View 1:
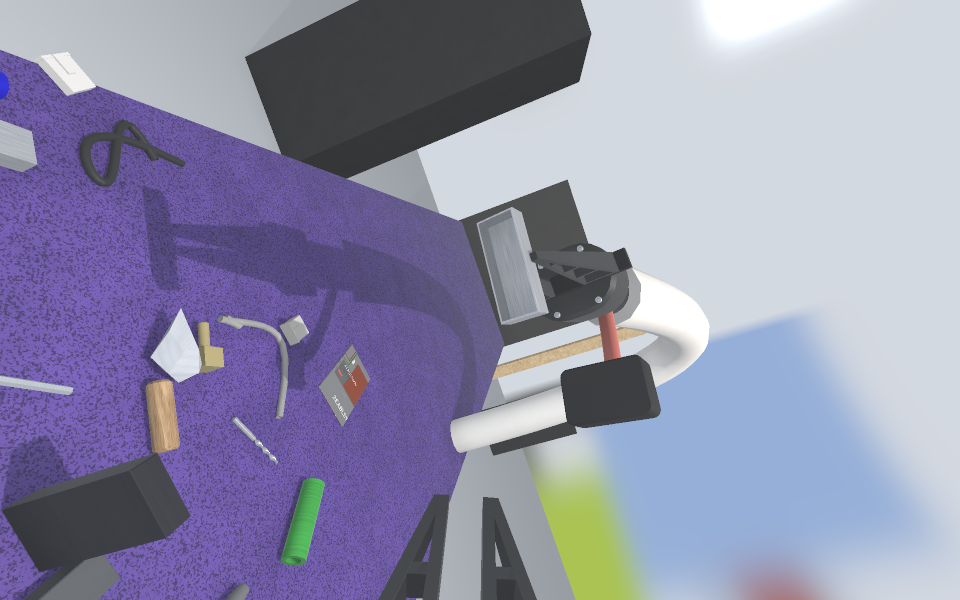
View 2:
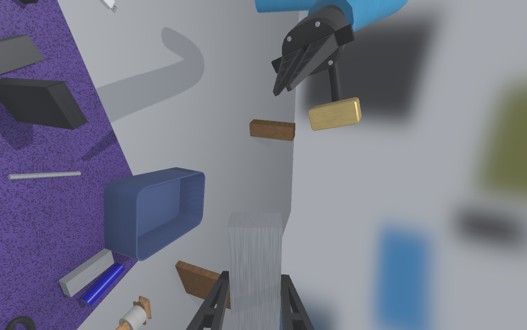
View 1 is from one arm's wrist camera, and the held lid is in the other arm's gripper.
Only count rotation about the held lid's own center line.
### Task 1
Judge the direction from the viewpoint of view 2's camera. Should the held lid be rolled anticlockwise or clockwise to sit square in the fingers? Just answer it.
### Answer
clockwise
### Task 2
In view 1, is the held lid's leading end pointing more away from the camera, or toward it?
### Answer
toward
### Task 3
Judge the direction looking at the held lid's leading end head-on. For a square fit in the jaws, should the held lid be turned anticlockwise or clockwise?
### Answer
anticlockwise
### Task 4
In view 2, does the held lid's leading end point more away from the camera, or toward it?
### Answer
away
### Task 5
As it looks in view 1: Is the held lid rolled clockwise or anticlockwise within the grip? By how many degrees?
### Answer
clockwise, 3.4°
